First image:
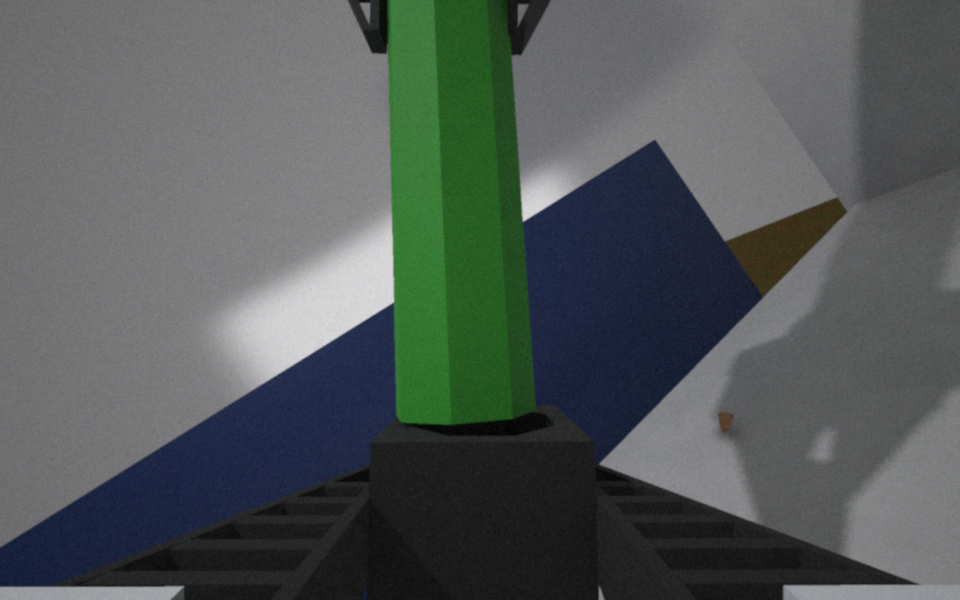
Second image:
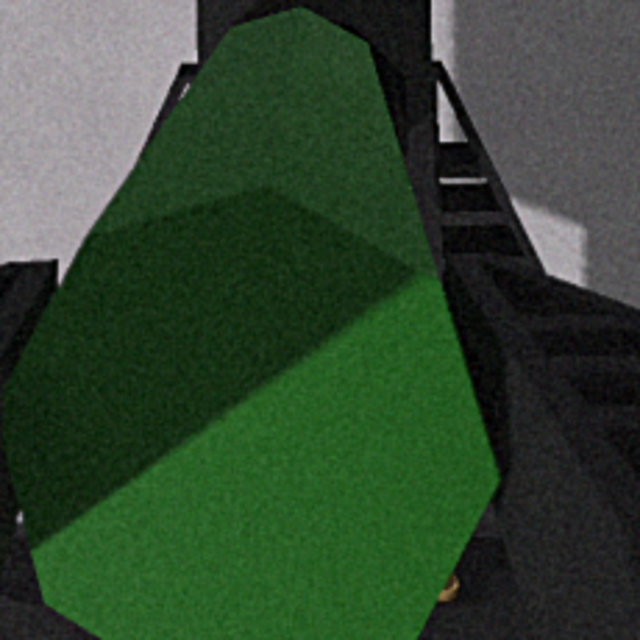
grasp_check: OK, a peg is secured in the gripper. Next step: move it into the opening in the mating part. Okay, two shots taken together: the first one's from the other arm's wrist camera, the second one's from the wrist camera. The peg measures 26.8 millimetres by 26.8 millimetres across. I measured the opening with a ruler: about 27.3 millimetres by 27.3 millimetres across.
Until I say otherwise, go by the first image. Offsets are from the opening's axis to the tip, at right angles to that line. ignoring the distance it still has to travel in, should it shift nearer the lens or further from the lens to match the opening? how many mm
nearer the lens, 2 mm
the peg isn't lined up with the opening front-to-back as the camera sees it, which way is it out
back, away from the camera
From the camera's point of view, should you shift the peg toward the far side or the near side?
The near side
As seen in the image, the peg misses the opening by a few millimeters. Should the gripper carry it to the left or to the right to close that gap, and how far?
To the right, 3 mm
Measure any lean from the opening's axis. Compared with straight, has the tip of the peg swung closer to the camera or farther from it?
closer
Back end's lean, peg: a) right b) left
b
